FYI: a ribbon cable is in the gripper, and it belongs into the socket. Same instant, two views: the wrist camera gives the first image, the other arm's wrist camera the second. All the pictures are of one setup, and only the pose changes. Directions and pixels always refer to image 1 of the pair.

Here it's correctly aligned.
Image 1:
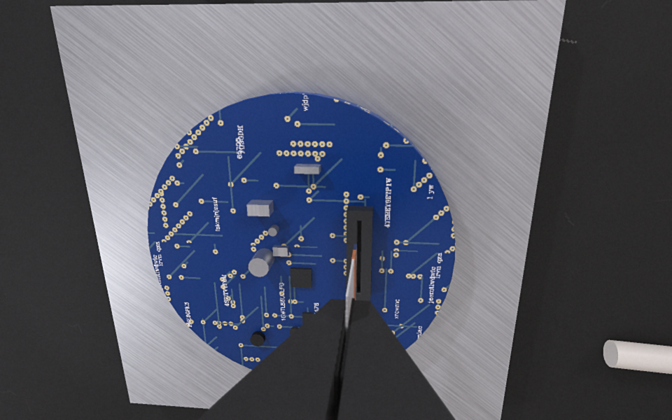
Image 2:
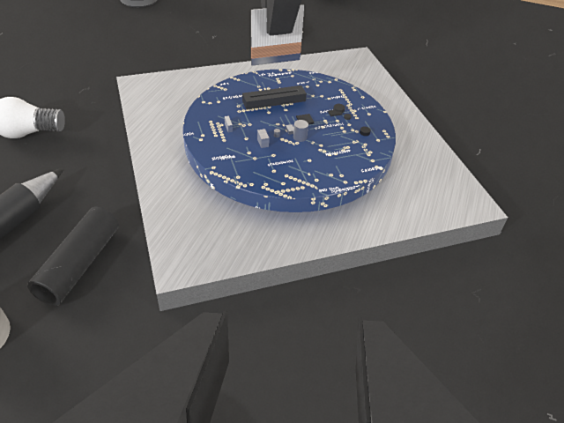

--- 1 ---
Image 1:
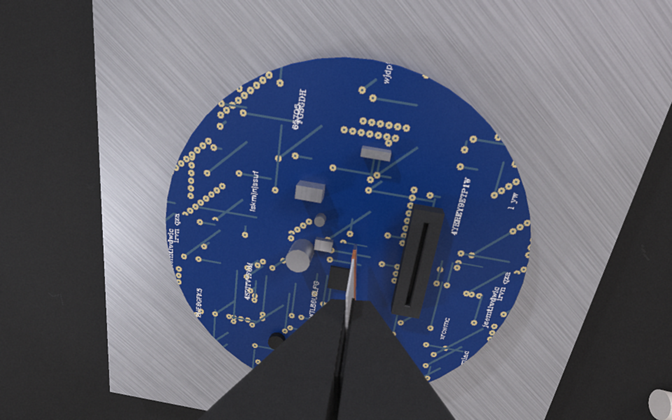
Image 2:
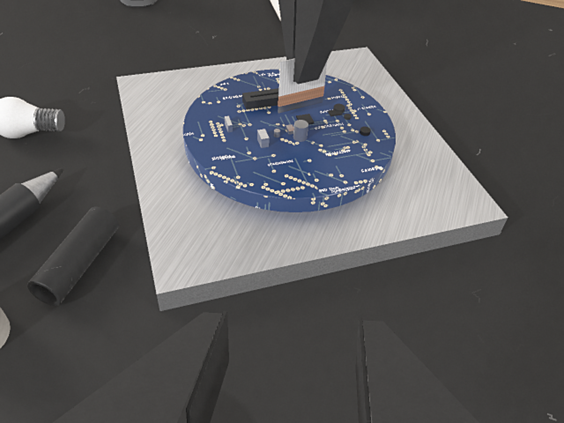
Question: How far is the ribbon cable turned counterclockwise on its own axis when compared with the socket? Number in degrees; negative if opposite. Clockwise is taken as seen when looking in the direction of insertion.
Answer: 9

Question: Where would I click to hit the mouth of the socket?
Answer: (416, 266)

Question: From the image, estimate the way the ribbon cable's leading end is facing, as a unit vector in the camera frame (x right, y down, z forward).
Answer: [0.09, -0.32, 0.94]

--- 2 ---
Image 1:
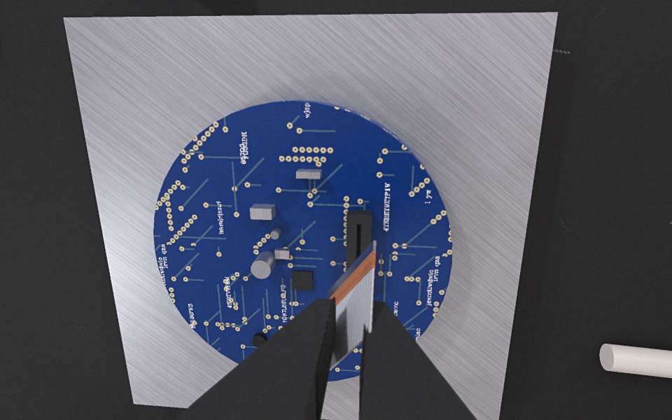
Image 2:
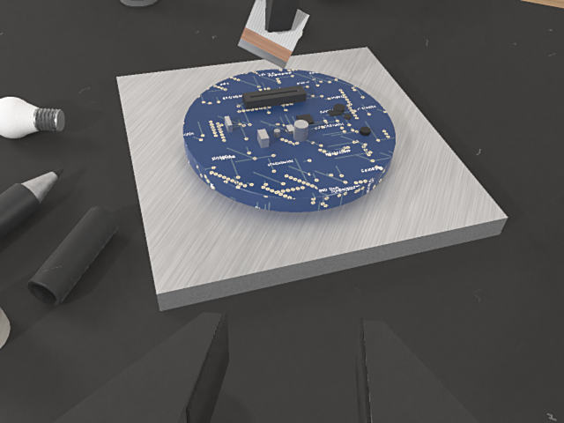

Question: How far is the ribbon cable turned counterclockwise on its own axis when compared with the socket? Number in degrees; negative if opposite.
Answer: -32

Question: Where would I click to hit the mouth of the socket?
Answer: (358, 261)

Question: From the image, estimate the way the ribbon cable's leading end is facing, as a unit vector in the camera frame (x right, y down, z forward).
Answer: [0.09, -0.64, 0.77]

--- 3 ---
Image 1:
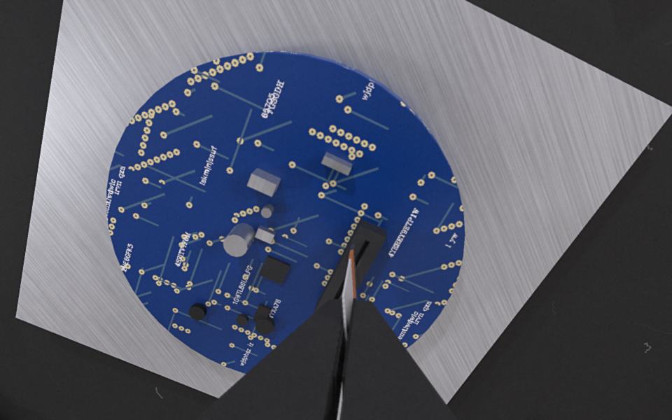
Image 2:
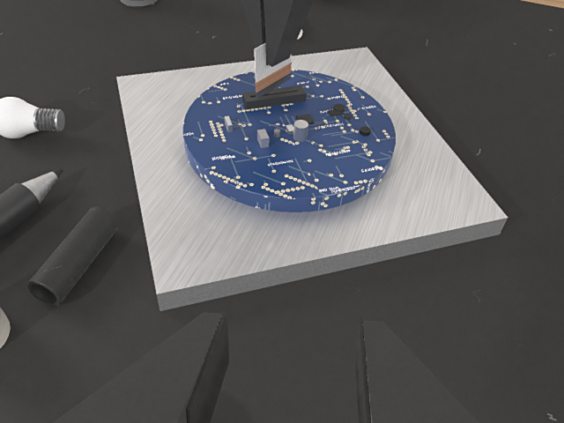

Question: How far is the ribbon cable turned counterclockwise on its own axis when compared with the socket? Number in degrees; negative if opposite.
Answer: 28

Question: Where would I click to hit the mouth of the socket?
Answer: (348, 277)

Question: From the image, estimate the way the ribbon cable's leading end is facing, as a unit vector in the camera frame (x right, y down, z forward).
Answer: [0.09, -0.32, 0.94]

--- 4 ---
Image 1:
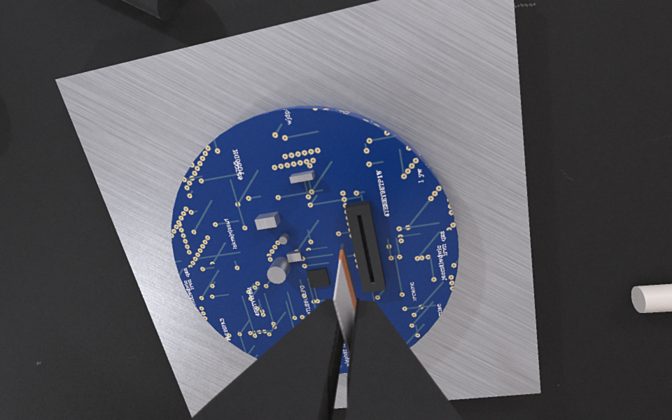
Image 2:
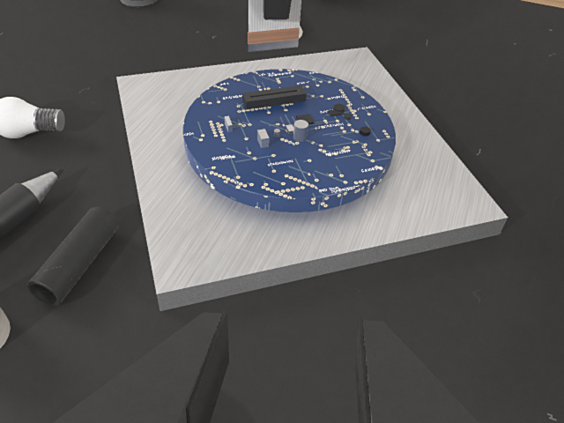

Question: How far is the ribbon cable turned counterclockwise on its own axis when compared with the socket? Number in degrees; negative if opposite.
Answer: 1

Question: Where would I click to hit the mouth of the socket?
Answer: (366, 250)

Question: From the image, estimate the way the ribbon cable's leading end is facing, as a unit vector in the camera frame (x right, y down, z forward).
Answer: [0.06, -0.35, 0.93]
